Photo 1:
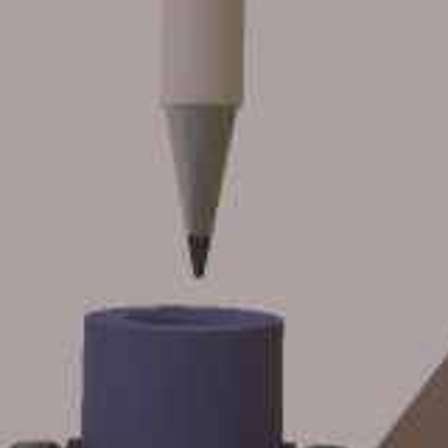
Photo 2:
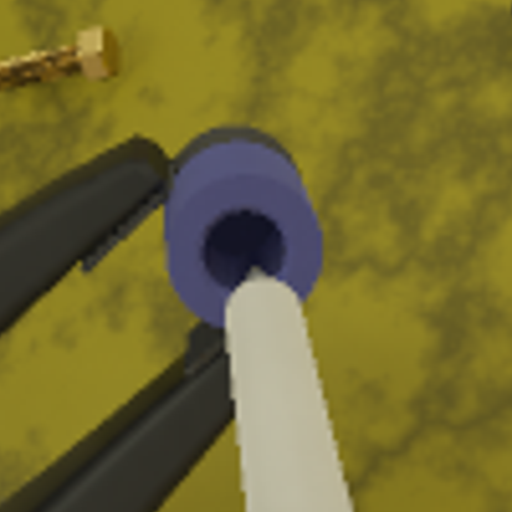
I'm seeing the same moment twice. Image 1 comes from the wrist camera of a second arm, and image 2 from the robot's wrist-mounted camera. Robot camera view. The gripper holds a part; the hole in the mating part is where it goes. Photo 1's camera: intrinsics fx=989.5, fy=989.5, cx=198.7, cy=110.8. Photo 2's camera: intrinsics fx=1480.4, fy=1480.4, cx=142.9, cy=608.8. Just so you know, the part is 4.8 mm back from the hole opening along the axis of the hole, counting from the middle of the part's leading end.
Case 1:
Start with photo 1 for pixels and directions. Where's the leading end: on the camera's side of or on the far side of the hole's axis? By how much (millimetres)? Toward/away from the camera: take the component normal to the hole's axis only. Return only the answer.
far side, 0.2 mm
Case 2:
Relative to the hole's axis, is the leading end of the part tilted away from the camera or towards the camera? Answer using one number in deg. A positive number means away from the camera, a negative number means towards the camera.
1
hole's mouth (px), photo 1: (183, 317)
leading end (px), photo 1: (198, 278)
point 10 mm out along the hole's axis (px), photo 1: (185, 237)
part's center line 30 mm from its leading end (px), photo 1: (201, 42)
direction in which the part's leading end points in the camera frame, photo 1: [-0.01, 1.00, -0.07]
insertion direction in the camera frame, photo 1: [-0.02, 1.00, -0.08]
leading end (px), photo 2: (255, 270)
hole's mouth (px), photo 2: (244, 254)
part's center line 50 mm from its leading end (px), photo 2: (276, 387)
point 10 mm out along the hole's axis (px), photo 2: (248, 272)
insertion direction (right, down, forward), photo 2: [0.00, -0.49, 0.87]
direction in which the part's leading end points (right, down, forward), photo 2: [0.01, -0.50, 0.87]
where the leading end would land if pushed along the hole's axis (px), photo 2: (253, 261)
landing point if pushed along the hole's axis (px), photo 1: (198, 317)
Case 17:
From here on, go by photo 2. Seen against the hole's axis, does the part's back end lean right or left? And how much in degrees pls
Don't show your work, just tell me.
left, 1°
